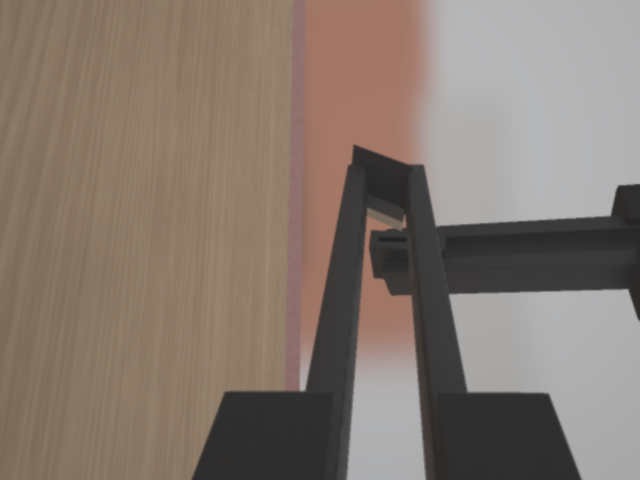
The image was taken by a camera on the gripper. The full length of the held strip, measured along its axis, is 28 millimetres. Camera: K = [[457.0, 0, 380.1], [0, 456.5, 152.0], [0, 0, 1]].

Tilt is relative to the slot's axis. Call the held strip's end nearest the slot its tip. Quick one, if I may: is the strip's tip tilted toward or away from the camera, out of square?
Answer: Toward

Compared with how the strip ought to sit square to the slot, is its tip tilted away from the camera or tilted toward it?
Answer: Toward it

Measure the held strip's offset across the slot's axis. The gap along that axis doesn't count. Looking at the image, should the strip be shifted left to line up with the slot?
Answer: No

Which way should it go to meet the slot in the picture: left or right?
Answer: Right

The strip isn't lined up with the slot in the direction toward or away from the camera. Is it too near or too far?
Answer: Too near

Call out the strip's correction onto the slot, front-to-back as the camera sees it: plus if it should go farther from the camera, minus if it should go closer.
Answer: +3.9 mm

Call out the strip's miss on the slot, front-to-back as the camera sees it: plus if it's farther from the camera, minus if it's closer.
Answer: -3.9 mm

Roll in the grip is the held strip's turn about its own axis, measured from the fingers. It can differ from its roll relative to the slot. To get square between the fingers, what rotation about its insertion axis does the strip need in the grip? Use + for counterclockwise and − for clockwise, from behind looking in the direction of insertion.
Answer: 28°

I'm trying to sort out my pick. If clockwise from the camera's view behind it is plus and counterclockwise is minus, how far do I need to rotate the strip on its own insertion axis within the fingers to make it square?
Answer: -28°

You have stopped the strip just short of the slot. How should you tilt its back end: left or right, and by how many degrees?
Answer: Left, 11°

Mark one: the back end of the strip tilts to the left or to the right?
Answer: right

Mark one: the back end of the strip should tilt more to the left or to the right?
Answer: left

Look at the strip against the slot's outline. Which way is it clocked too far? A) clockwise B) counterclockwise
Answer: A
